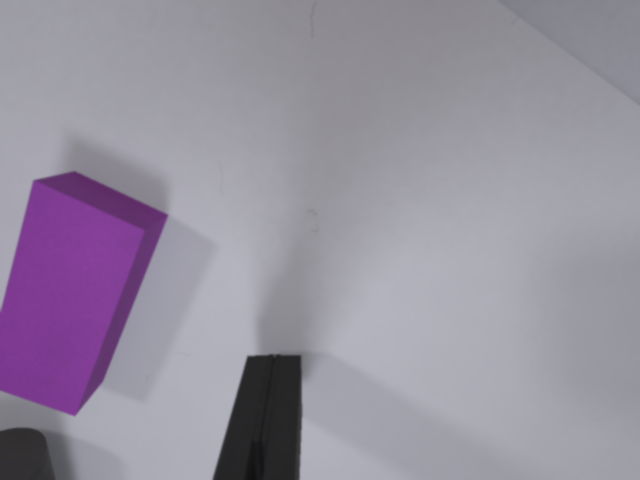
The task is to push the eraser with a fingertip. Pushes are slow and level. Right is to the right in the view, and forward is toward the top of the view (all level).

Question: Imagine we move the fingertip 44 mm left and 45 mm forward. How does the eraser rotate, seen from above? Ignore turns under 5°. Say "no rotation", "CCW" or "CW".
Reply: CCW

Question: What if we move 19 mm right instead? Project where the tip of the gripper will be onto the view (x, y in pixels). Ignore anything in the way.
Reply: [349, 382]

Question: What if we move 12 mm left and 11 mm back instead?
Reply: [232, 415]

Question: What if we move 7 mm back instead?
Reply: [277, 404]
